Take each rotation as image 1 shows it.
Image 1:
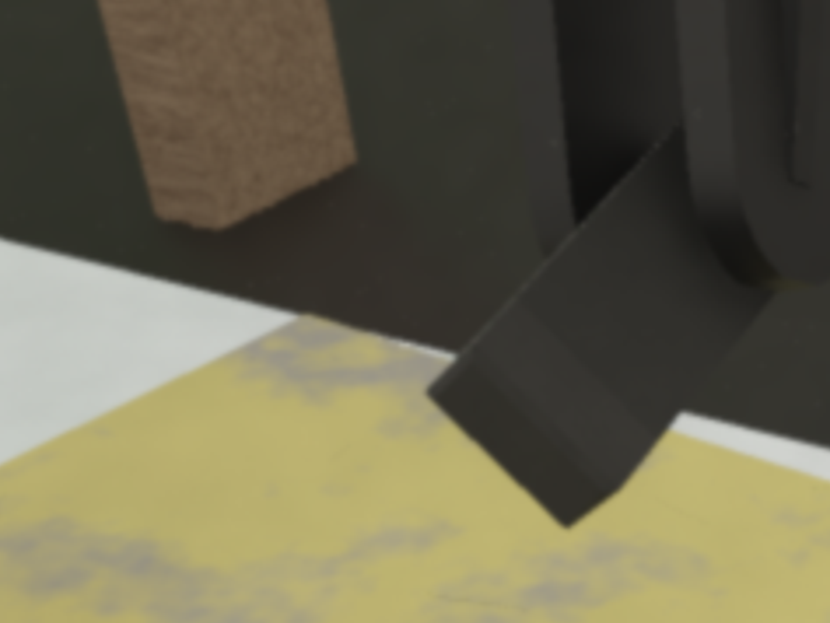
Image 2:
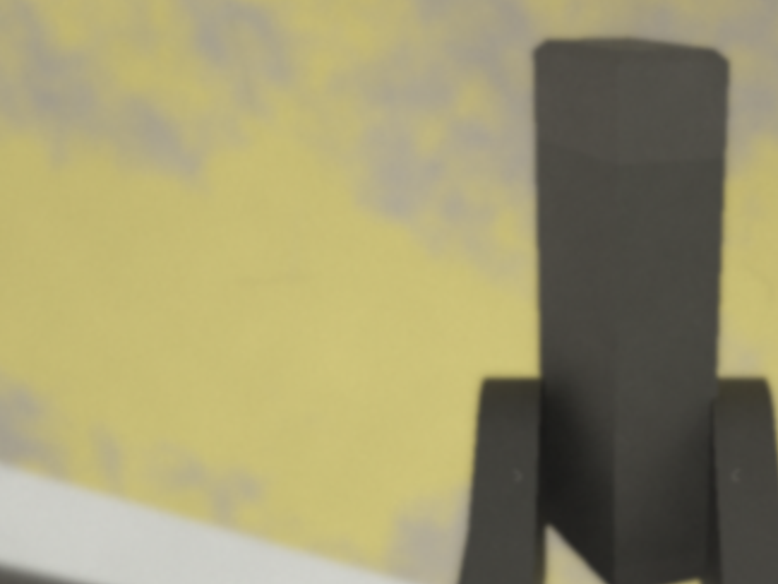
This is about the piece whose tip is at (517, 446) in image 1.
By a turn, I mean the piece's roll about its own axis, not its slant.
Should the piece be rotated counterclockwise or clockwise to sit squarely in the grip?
clockwise
